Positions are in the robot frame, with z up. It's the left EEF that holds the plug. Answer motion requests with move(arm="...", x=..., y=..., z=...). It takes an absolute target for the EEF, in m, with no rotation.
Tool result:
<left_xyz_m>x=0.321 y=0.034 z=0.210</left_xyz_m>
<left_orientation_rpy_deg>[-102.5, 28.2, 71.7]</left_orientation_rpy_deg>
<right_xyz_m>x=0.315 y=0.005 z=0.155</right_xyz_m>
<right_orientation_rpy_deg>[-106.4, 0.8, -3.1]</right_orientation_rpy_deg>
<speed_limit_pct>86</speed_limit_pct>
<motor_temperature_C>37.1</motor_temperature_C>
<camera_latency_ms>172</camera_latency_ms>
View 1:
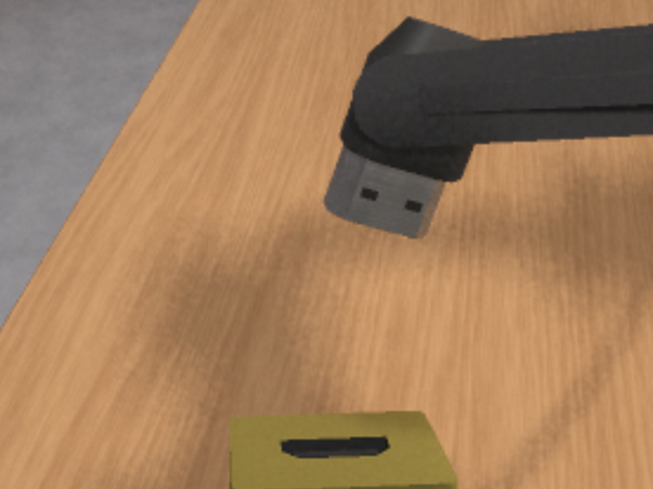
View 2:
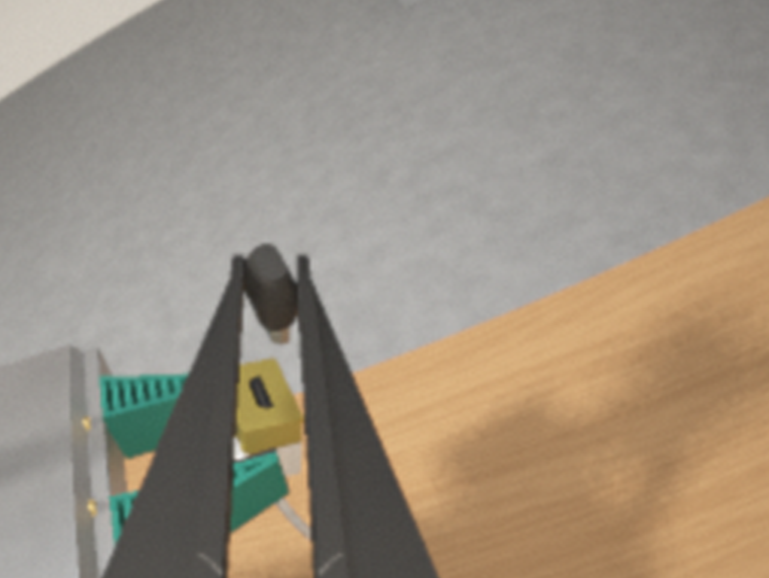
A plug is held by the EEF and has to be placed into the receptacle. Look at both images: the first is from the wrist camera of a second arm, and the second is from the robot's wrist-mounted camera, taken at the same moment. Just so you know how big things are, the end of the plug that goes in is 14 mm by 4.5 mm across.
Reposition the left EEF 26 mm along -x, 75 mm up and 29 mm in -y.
move(arm="left", x=0.295, y=0.005, z=0.285)
